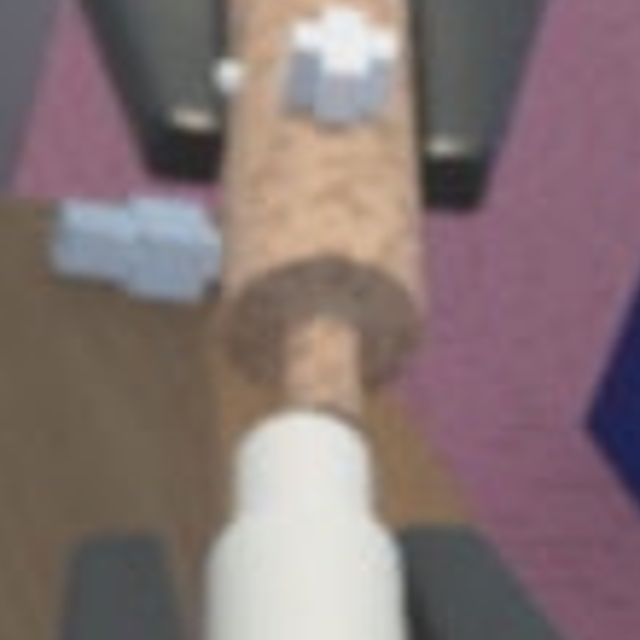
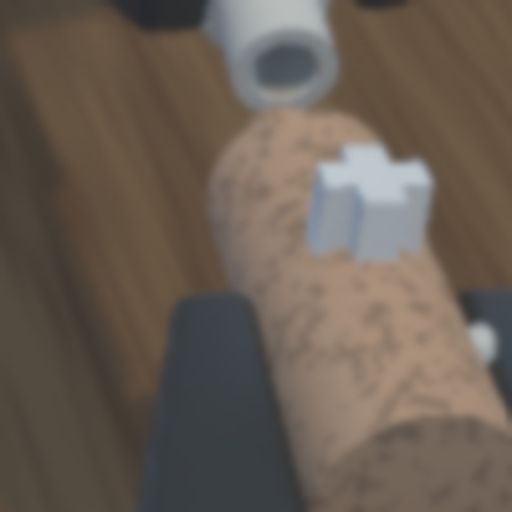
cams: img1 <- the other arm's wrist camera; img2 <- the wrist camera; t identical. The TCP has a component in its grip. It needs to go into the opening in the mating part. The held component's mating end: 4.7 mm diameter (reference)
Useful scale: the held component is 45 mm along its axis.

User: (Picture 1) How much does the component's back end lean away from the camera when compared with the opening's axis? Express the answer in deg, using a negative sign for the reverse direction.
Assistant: -8

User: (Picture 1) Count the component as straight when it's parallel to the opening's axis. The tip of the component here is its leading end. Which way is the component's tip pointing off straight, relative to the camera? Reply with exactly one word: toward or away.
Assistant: away

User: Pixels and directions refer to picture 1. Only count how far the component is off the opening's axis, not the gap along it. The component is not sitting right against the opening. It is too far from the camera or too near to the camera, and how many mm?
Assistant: Too far from the camera, by 2 mm.
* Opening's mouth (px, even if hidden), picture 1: (301, 467)
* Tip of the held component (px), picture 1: (321, 429)
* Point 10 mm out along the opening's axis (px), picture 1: (299, 369)
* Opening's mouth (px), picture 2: (285, 71)
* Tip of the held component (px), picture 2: (275, 132)
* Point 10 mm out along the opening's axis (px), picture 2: (309, 153)
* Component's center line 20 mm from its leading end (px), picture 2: (333, 277)
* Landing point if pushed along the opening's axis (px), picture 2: (262, 86)
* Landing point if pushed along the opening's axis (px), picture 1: (323, 487)

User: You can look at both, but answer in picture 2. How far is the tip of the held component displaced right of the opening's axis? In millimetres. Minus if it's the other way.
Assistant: -2

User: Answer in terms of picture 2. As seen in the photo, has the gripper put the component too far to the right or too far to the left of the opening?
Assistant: It has put it too far to the left.
